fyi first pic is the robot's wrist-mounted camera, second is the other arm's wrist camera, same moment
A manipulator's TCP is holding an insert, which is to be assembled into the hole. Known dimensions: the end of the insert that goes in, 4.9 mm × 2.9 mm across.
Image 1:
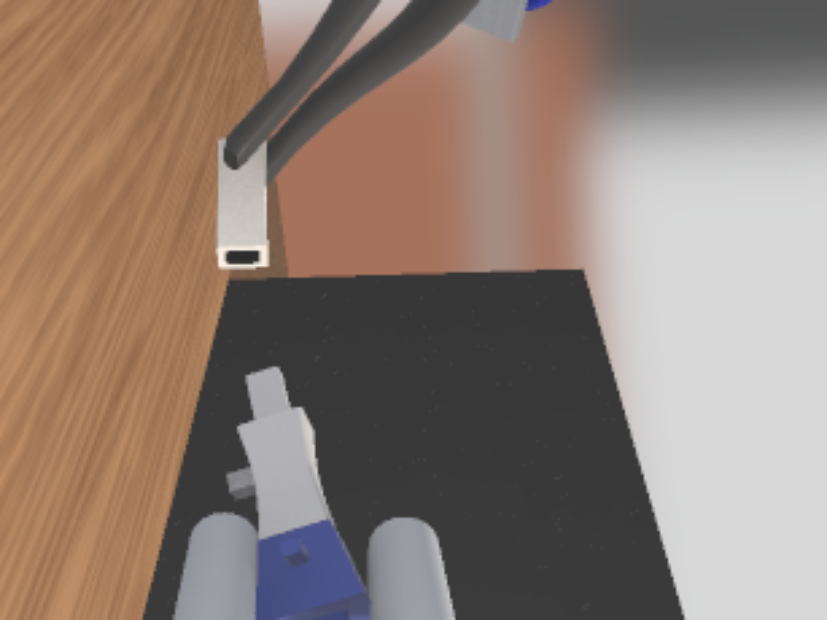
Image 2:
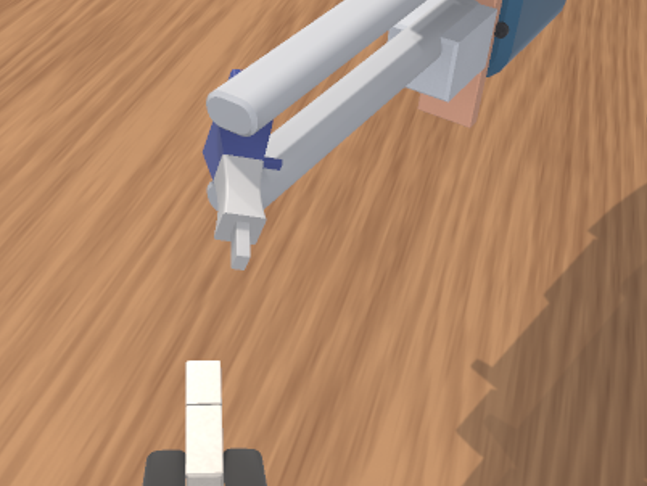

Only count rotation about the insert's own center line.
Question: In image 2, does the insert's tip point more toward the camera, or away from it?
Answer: toward
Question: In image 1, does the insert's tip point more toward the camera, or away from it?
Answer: away
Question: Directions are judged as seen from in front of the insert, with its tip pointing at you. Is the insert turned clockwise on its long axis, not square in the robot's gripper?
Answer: yes
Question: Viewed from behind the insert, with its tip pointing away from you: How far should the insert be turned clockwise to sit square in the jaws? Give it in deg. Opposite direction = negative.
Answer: 13
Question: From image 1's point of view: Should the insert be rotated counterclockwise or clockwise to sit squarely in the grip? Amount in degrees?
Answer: 13° clockwise
